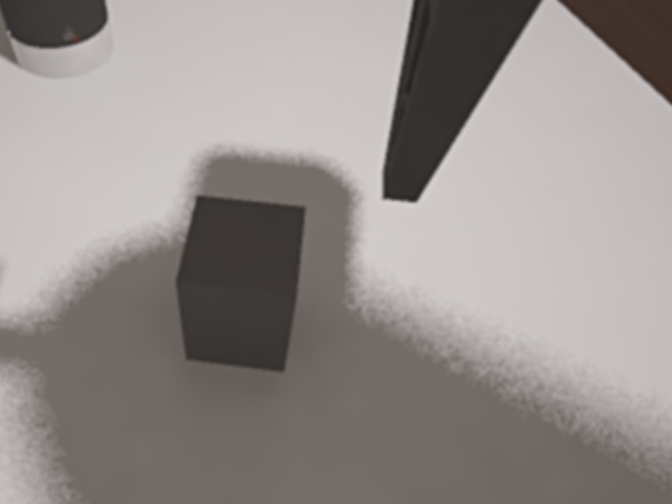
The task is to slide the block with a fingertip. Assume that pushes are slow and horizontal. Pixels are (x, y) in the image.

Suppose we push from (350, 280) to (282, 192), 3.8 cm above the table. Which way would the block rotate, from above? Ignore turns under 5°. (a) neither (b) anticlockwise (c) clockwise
b
